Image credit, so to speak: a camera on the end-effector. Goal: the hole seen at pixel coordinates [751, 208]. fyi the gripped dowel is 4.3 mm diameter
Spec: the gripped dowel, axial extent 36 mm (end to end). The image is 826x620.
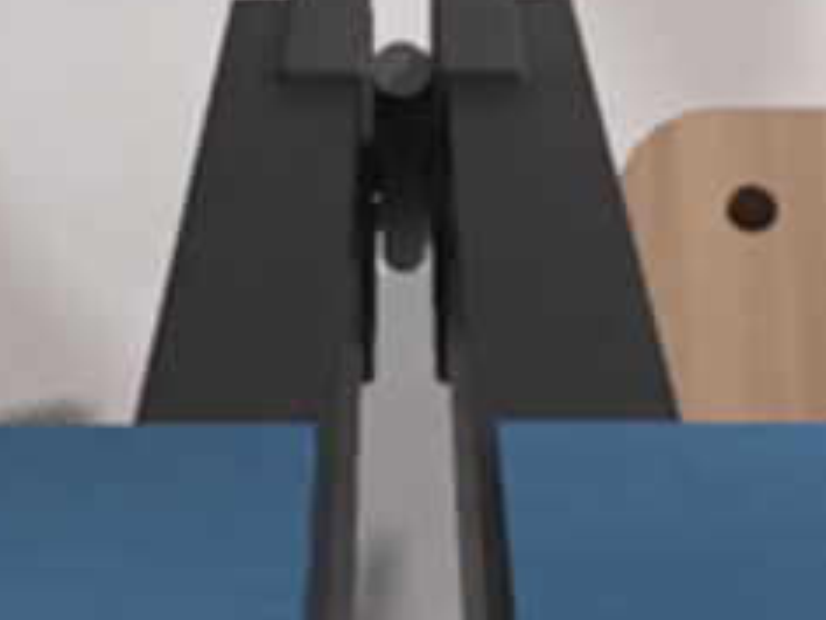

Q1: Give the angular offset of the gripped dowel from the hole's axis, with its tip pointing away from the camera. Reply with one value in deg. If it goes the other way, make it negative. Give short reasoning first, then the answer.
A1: Tip at [403, 250]
30 mm back along its center line: [401, 104]
If it were straight, that would be at [351, 100]
The difference has a component of 7.1 px toward the camera
At about 11.97 px/mm, that's 7.1 / 11.97 = 0.6 mm
Its top leans asin(0.6 / 30) = 1° that way, so its tip points away from the camera
=> 1

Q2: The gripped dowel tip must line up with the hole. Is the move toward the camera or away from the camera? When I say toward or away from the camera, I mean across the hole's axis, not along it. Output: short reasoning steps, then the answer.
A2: Tip at [403, 250], hole at [751, 208]
Gap along the axis ≈ 2.2 mm
Pushed straight in, it lands at [406, 259]
Its miss has a component of 19.9 px toward the camera
Scale that way ≈ 10.39 px/mm
Offset = 19.9 / 10.39 = 1.9 mm
=> Away

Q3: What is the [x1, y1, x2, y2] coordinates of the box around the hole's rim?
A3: [724, 184, 779, 233]

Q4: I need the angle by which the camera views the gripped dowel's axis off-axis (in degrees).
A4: 21

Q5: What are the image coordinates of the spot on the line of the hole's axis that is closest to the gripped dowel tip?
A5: [752, 199]
